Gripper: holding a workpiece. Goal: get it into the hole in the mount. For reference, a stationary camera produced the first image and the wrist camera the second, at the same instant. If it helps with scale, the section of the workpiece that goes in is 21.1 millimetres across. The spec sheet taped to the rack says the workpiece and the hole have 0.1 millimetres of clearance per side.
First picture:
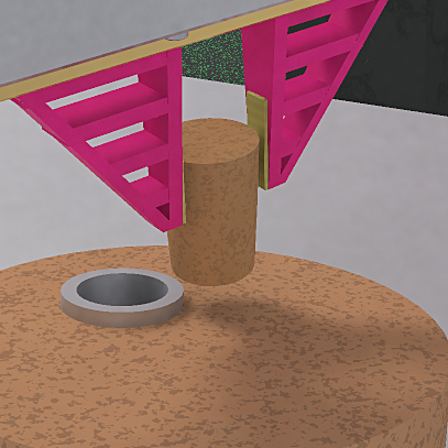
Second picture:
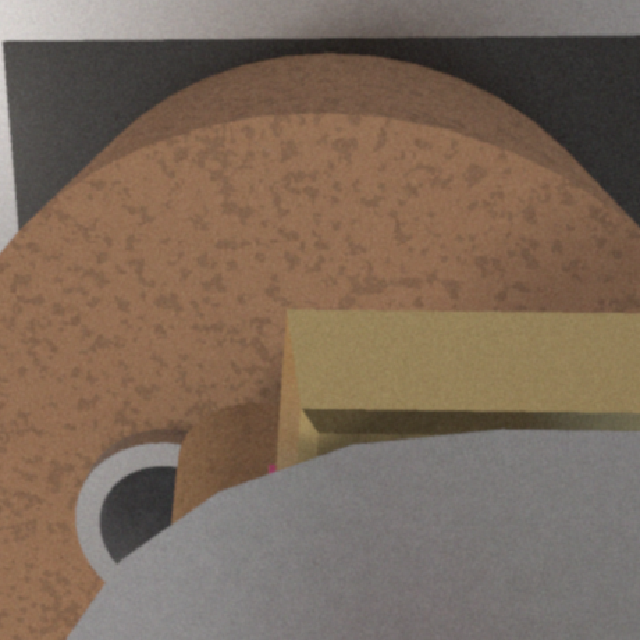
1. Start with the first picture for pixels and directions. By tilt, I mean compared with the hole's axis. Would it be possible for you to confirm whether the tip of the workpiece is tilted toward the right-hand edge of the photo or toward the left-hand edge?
It is tilted toward the right-hand edge.
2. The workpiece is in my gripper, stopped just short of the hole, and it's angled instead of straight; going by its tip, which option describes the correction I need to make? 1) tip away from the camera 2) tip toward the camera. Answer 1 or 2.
2
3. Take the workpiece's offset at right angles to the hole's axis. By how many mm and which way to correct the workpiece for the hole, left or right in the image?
20.8 mm left
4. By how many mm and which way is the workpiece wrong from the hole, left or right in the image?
20.8 mm right
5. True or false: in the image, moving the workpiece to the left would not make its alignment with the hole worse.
True
